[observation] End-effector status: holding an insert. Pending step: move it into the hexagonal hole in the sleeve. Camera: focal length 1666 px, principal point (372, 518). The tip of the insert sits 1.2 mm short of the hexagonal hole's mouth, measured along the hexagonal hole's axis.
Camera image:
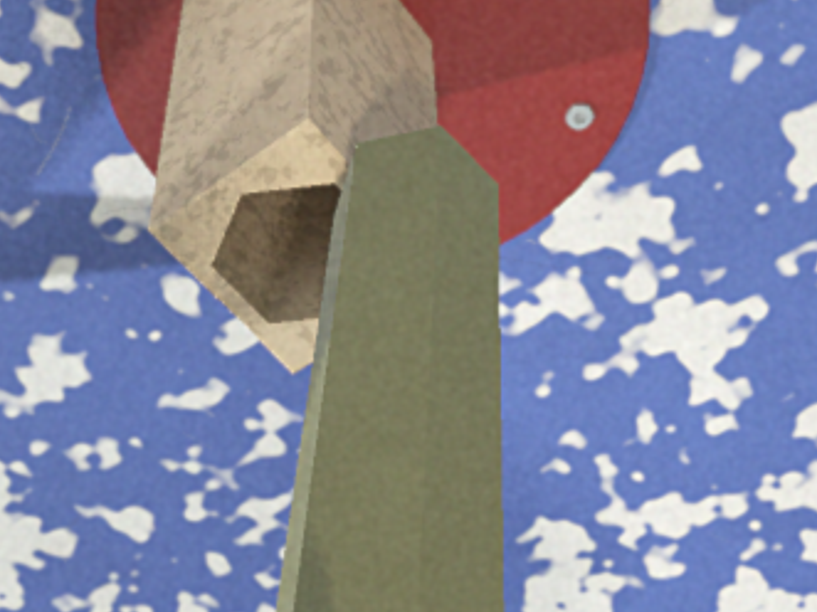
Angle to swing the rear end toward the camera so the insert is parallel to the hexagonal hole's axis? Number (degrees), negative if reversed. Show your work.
Tip at (415, 200)
50 mm back along its center line: (397, 453)
If it were straight, that would be at (431, 489)
The difference has a component of 33.8 px toward the camera
At about 7.98 px/mm, that's 33.8 / 7.98 = 4.2 mm
Its rear end leans asin(4.2 / 50) = 5° that way, so its tip points away from the camera
Final answer: -5
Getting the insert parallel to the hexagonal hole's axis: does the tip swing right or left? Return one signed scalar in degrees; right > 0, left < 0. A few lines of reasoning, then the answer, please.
Tip at (415, 200)
50 mm back along its center line: (397, 453)
If it were straight, that would be at (431, 489)
The difference has a component of 34.2 px left
At about 10.67 px/mm, that's 34.2 / 10.67 = 3.2 mm
Its rear end leans asin(3.2 / 50) = 4° that way, so its tip points right
Final answer: -4
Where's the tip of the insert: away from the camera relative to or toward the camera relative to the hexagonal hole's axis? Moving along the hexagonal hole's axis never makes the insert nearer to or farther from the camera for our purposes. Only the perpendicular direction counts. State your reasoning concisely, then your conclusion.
Tip at (415, 200), hexagonal hole at (300, 255)
Gap along the axis ≈ 1.2 mm
Pushed straight in, it lands at (415, 194)
Its miss has a component of 60.1 px toward the camera
Scale that way ≈ 7.15 px/mm
Offset = 60.1 / 7.15 = 8.4 mm
Final answer: toward
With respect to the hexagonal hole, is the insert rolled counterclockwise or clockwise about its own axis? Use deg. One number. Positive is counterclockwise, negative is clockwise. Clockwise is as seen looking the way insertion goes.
+7
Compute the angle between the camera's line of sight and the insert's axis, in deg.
28°
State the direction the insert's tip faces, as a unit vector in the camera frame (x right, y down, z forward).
[0.05, -0.62, 0.78]
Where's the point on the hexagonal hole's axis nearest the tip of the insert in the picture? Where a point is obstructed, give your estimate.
(300, 261)
